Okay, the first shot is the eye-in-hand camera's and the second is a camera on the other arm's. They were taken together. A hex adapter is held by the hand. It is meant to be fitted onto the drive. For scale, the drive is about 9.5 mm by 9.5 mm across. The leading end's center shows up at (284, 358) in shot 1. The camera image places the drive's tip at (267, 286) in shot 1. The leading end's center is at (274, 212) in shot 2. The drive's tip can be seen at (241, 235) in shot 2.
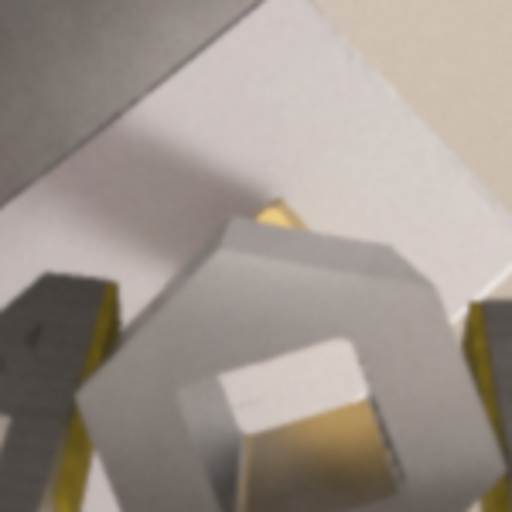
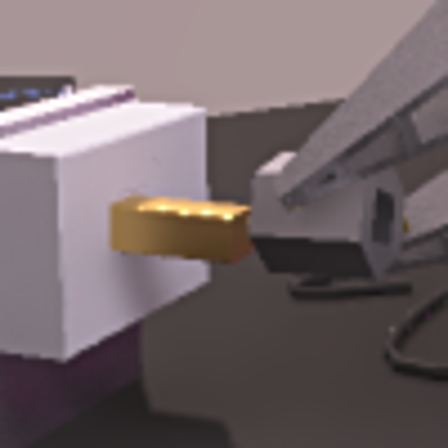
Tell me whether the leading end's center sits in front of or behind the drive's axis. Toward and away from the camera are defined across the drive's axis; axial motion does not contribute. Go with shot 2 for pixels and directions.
Behind

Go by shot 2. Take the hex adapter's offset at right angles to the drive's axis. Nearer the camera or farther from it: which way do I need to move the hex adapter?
Nearer the camera.

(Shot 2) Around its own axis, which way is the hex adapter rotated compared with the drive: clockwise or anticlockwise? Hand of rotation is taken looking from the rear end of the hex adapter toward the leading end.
Clockwise

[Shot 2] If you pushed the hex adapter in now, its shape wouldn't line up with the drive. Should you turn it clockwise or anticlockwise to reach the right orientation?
Turn it anticlockwise.

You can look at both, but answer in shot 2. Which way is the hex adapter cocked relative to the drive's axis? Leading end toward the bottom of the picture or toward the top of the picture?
Down

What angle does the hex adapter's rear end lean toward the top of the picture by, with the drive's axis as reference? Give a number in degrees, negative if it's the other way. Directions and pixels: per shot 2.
2.3
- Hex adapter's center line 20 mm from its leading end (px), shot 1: (291, 429)
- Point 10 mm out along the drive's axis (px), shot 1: (262, 302)
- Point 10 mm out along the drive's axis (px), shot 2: (289, 240)
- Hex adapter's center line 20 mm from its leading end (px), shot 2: (370, 217)
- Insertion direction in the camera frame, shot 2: [-0.96, -0.09, 0.27]
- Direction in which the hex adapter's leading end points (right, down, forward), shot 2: [-0.96, -0.04, 0.28]
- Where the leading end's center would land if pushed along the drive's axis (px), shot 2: (246, 209)
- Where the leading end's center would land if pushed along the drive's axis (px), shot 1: (285, 345)
